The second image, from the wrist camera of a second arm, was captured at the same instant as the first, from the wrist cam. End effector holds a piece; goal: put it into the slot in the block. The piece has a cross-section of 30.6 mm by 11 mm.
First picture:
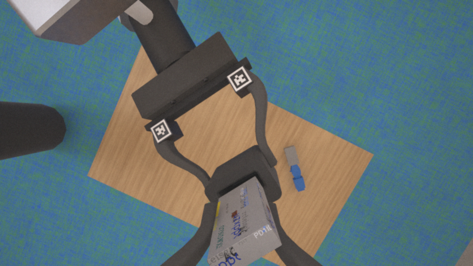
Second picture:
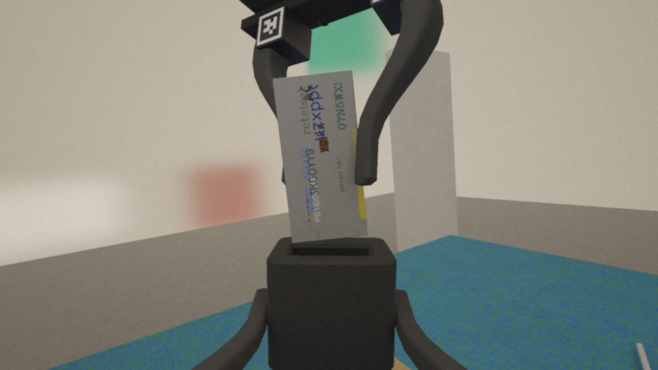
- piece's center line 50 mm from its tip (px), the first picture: (243,233)
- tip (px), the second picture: (330,235)
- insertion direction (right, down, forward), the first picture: [0.09, -0.17, 0.98]
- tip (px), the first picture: (240,193)
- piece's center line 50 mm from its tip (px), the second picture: (317,114)
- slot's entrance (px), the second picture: (330,249)
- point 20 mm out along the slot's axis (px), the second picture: (330,202)
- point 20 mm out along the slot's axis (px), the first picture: (239,203)
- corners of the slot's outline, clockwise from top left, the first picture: (217,193), (255,171), (265,186), (227,207)
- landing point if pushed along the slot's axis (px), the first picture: (241,190)
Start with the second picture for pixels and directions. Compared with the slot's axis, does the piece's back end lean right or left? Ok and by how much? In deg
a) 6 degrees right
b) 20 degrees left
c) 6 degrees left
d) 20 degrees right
c
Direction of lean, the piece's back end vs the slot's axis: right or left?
left
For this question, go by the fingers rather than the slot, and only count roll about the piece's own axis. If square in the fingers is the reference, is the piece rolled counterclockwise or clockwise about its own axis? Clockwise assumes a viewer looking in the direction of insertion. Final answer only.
counterclockwise
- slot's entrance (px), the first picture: (241,189)
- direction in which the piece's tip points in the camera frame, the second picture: [0.11, 0.99, 0.10]
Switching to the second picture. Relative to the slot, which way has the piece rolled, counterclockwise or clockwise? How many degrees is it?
0 degrees
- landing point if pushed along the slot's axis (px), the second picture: (330,249)
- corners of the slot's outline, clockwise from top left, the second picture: (292,244), (367,245), (371,254), (288,254)
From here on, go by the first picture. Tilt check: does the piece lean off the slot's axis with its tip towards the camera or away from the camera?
away
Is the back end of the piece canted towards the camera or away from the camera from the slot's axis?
towards
